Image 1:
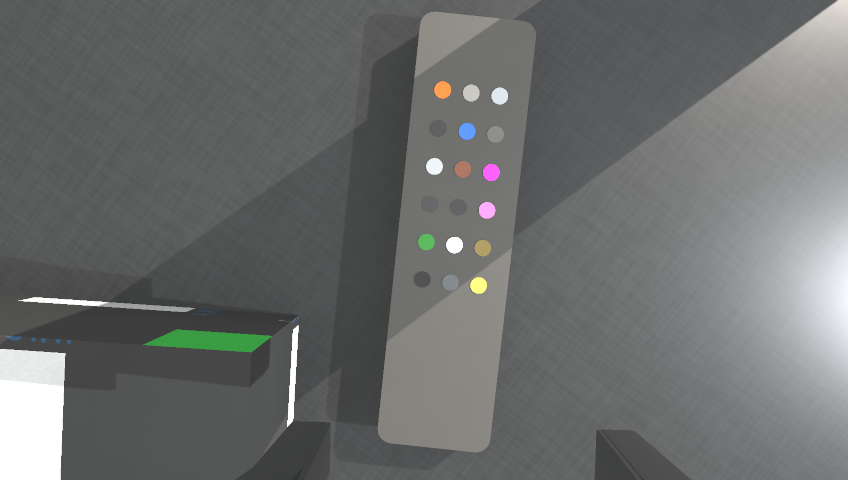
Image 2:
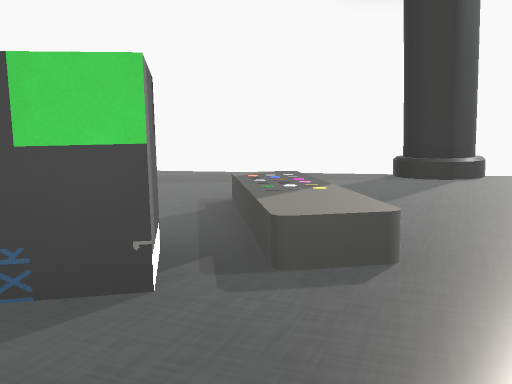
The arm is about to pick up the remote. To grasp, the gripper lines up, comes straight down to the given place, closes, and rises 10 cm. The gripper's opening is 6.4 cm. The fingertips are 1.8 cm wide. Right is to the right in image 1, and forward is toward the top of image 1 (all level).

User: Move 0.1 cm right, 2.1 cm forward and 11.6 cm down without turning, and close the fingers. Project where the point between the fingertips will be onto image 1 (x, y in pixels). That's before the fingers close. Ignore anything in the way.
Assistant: (448, 303)

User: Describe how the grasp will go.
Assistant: It's held firmly, and lifts cleanly.

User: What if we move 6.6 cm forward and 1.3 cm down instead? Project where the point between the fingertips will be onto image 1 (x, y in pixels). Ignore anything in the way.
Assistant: (460, 192)
